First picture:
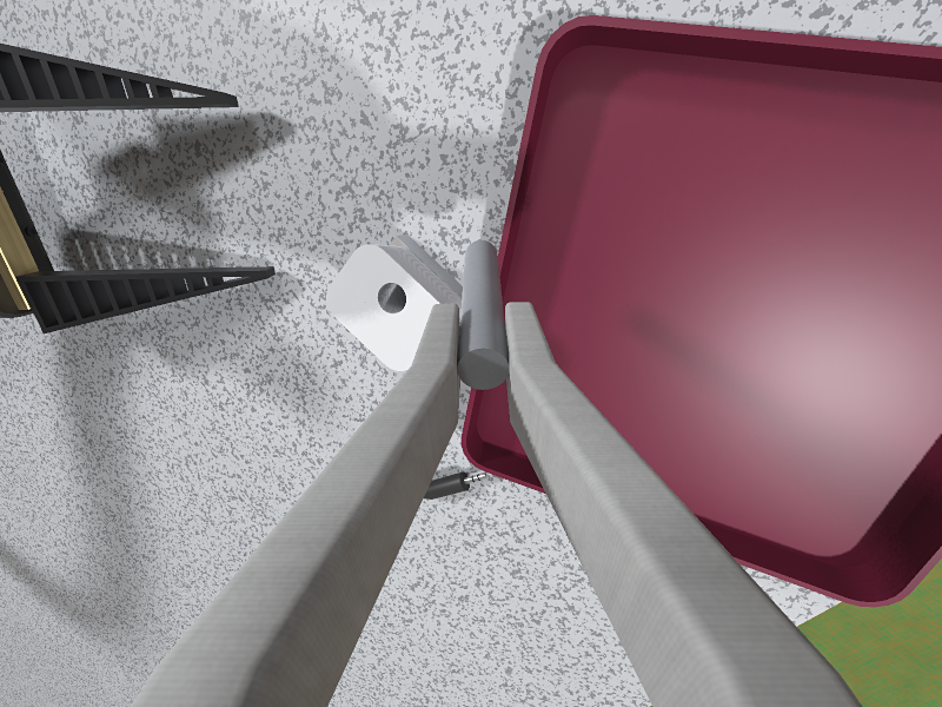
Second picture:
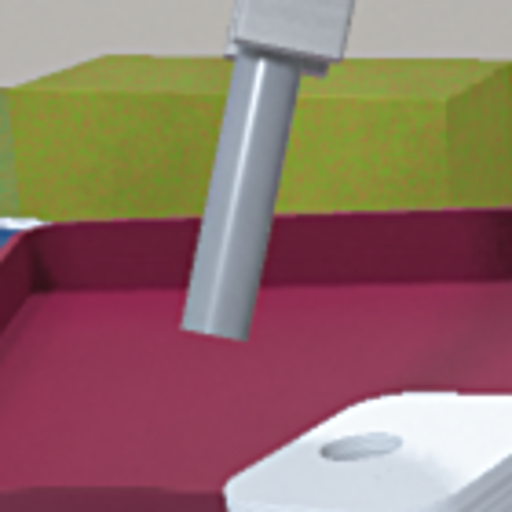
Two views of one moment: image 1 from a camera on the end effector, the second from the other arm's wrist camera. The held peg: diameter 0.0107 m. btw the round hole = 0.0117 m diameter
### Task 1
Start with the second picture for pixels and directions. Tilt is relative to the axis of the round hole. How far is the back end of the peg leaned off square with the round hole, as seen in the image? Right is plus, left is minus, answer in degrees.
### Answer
21°

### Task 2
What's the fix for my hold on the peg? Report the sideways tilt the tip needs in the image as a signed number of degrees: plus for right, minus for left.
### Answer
21°

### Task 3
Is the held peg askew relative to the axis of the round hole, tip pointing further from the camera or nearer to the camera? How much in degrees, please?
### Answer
14° nearer

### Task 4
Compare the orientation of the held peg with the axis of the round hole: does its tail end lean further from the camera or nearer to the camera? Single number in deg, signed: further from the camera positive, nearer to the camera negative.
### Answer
14

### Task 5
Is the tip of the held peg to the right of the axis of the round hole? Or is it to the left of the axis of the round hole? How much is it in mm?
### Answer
18.4 mm left

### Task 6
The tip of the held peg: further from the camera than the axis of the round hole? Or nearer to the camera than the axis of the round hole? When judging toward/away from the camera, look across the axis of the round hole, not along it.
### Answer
Further

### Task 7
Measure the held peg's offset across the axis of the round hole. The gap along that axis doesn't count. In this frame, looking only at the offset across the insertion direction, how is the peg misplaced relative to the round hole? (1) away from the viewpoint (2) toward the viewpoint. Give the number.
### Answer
1
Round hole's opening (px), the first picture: x=391, y=298
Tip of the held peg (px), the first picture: x=481, y=256
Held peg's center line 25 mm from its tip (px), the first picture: x=481, y=290
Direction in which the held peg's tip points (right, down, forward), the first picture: [0.02, -0.59, 0.81]
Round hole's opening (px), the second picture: x=361, y=446
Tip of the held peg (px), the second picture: x=214, y=334
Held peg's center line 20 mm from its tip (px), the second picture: x=239, y=210
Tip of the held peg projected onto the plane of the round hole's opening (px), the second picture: x=226, y=399
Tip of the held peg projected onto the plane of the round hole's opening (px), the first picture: x=487, y=256

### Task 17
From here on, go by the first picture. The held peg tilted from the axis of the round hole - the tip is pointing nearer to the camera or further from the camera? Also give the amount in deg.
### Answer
8° further

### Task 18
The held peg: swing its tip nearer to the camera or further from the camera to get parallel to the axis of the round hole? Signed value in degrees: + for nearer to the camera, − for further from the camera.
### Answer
8
